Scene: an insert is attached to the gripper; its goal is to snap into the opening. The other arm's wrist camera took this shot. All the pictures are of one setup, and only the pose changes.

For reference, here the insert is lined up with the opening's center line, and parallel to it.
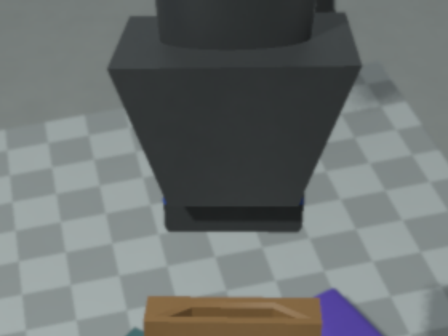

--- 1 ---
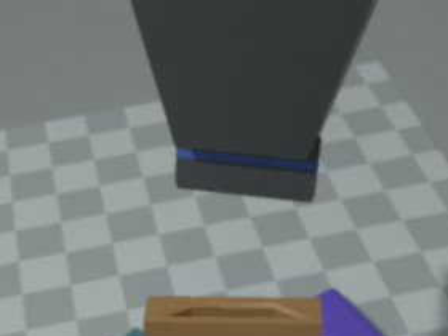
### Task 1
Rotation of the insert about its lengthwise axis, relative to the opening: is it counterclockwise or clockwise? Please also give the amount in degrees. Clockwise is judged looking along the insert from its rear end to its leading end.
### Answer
11° clockwise

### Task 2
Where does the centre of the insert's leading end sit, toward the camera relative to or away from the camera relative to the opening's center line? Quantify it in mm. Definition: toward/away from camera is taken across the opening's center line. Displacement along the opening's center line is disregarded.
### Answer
0.1 mm toward
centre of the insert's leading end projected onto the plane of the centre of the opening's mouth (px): (242, 309)

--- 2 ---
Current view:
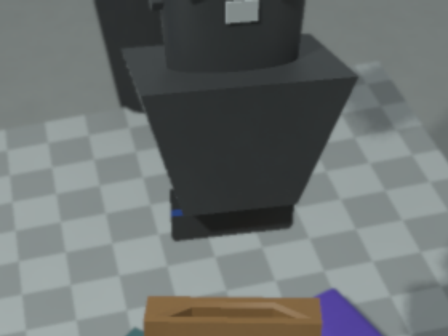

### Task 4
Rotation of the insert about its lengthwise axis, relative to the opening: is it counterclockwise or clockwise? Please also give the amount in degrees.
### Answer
14° counterclockwise

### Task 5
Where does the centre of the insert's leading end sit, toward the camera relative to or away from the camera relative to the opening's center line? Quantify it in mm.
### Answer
15.0 mm away
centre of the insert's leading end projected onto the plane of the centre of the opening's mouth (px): (230, 275)

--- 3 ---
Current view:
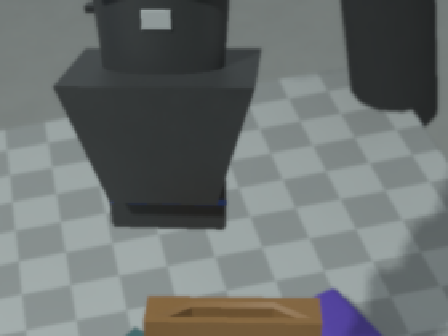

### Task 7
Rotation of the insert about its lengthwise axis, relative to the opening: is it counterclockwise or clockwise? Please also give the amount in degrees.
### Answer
3° clockwise

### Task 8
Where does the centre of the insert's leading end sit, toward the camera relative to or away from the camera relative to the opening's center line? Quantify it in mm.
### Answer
27.8 mm away
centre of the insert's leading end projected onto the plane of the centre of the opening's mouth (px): (170, 250)

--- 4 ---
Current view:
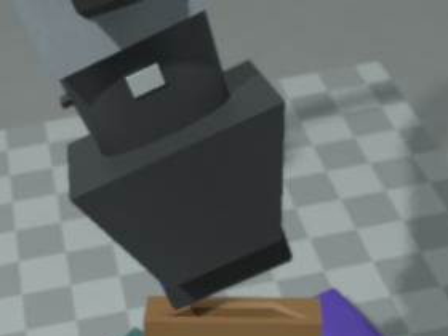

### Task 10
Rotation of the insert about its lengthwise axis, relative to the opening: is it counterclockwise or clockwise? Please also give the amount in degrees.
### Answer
13° counterclockwise

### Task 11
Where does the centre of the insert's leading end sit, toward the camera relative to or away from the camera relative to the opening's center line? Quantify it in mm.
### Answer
0.0 mm
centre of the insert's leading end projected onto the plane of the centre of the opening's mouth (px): (231, 309)

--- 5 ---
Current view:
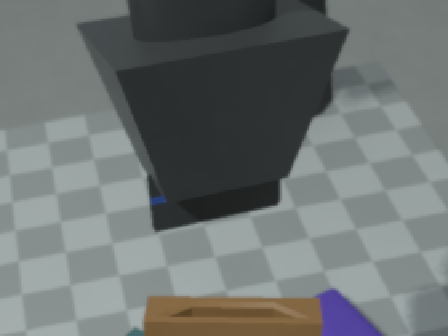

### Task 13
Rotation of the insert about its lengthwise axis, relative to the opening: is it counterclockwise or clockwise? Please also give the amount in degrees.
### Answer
22° counterclockwise

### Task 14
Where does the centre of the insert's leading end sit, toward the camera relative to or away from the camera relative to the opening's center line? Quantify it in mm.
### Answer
3.2 mm away
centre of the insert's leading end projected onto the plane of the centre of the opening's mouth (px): (215, 301)

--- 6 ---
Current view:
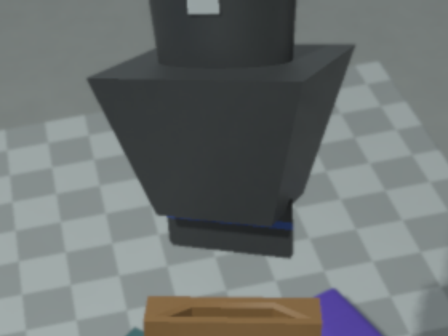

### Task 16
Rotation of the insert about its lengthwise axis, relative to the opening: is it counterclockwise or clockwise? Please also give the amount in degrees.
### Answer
22° clockwise

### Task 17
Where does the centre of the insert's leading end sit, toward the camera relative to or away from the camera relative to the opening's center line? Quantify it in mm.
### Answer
0.1 mm away
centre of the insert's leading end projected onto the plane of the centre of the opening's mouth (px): (232, 309)

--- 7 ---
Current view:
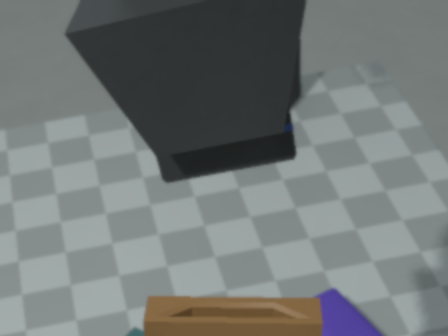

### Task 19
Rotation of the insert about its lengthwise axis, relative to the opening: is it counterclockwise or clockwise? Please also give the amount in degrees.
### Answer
0°

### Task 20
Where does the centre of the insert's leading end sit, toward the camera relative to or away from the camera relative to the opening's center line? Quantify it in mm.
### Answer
8.8 mm away
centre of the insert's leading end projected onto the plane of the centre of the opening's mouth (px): (228, 288)
